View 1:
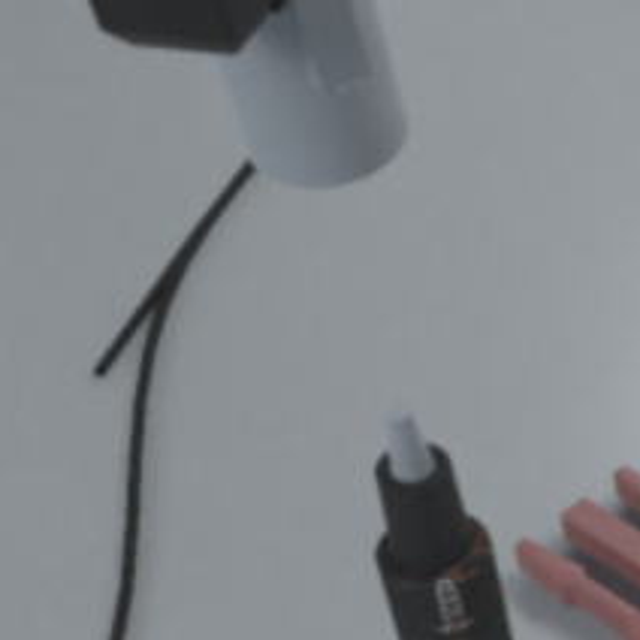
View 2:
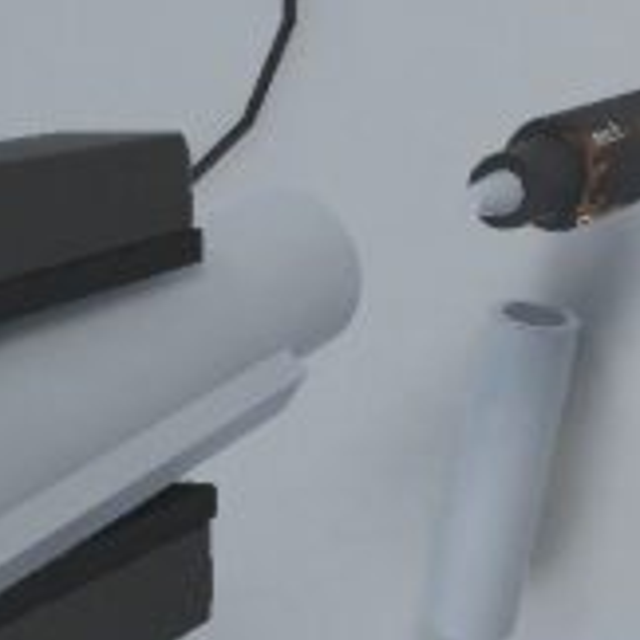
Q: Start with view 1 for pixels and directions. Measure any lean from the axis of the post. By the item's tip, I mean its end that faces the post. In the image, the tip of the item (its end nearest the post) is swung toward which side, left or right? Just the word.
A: right
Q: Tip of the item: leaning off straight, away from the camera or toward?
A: Away
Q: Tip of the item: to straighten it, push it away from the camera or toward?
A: Toward
